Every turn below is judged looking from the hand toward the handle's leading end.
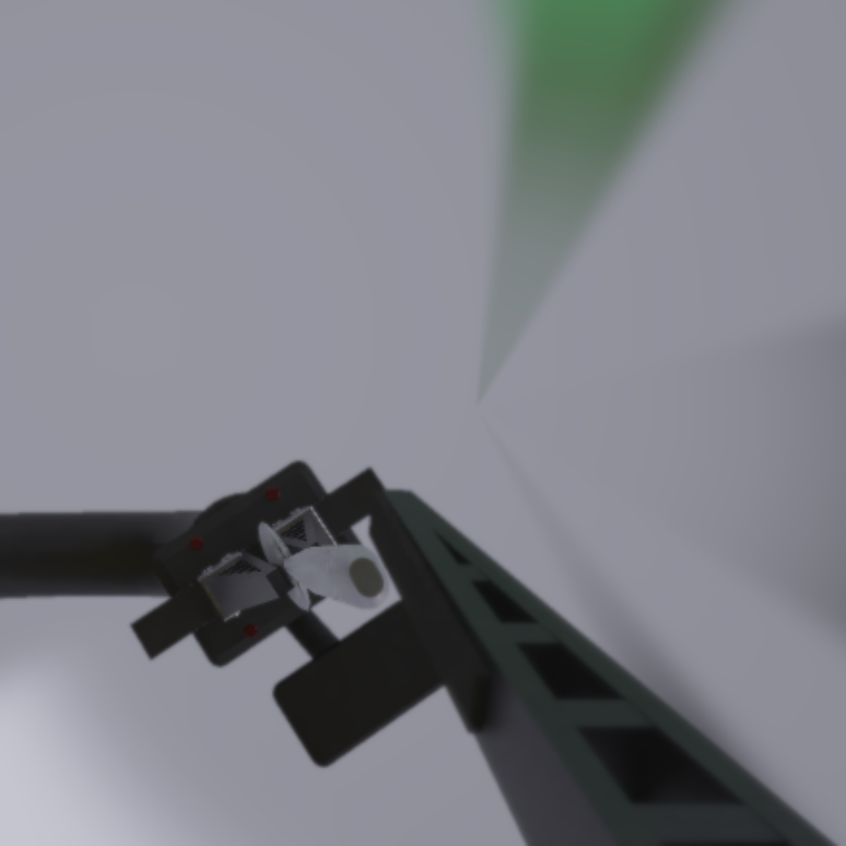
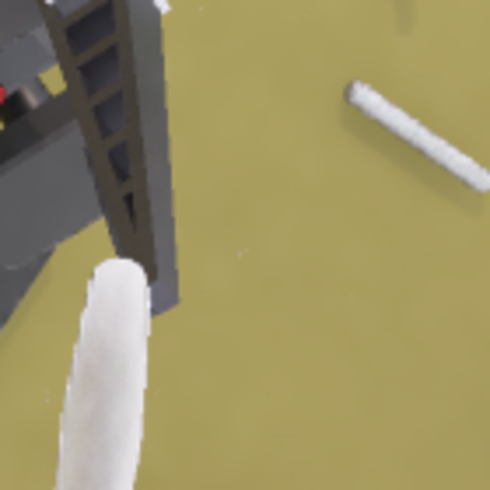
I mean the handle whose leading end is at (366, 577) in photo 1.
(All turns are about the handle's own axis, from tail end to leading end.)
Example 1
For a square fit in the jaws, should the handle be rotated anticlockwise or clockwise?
clockwise
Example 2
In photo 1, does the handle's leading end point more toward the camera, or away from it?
toward
